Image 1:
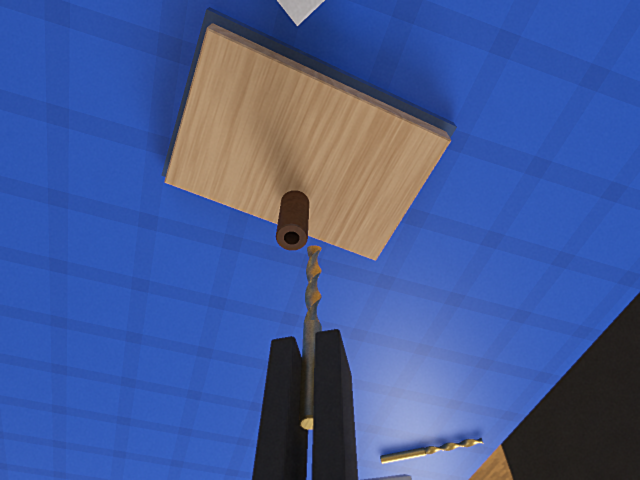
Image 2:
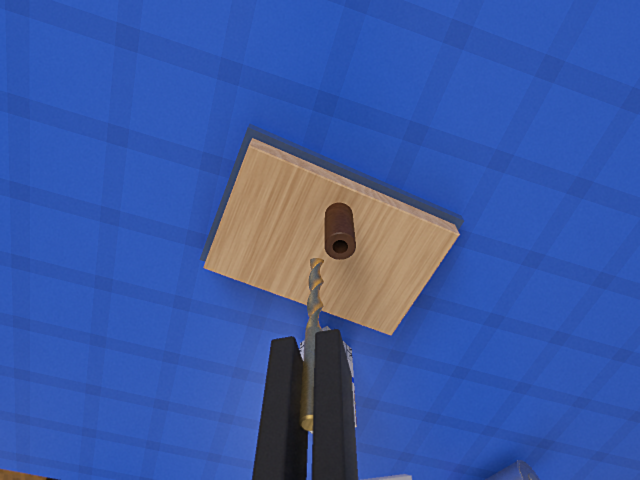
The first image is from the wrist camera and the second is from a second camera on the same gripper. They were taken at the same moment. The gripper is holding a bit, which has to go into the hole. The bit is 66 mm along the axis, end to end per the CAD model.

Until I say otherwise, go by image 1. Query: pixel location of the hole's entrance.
(291, 238)
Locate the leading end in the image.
(314, 248)
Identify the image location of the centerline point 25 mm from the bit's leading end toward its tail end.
(313, 297)
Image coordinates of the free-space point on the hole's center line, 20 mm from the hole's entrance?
(288, 273)
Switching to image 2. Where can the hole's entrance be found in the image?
(340, 246)
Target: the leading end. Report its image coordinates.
(317, 260)
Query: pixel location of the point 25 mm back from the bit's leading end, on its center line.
(315, 306)
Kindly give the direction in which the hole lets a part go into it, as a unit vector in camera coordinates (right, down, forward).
[0.00, -0.50, 0.86]
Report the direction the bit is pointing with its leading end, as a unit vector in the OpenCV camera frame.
[0.00, -0.50, 0.86]
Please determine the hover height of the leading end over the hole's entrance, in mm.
7.7
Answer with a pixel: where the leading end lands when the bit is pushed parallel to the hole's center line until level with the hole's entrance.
(317, 249)
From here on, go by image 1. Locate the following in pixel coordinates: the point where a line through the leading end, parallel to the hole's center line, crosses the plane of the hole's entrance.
(314, 235)
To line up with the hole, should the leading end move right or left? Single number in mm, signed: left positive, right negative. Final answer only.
7.9
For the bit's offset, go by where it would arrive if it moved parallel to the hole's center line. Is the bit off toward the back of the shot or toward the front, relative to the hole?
Toward the front
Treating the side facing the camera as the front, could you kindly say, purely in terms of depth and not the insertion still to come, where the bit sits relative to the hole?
In front of it
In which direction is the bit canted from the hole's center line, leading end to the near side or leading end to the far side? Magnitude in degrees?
0°
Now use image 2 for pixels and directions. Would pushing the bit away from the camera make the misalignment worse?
Yes
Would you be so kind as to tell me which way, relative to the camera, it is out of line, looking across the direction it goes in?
Away from the camera
